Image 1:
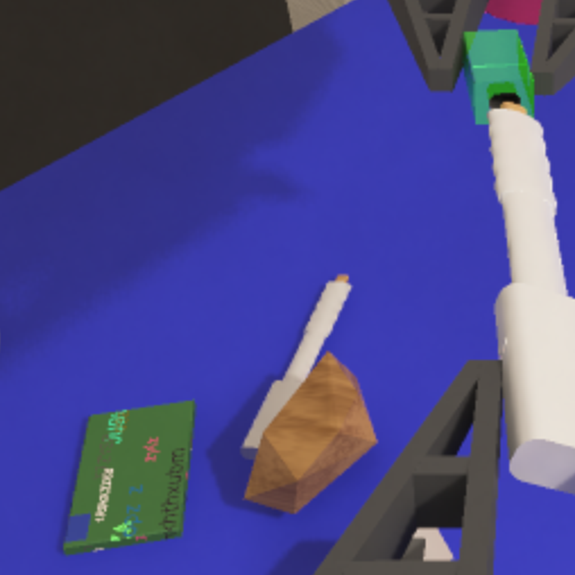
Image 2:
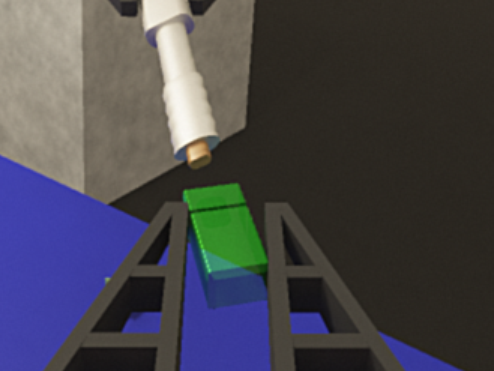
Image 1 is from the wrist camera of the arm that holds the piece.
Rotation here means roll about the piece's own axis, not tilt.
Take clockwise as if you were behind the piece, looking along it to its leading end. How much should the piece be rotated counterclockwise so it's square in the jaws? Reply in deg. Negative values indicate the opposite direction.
+24
